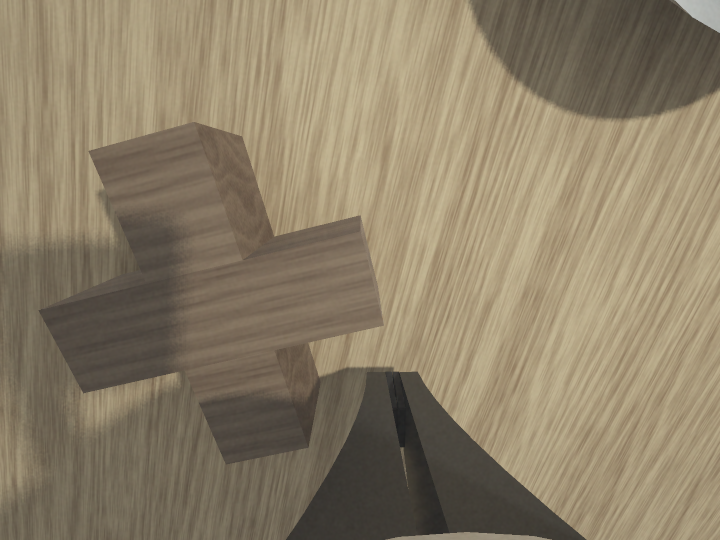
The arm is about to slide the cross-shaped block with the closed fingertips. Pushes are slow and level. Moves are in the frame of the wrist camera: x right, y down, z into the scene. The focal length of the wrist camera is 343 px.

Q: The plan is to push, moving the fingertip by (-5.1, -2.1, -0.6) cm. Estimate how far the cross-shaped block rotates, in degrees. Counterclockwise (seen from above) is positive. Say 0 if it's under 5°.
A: -22

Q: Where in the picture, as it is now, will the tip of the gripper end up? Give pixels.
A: (238, 330)
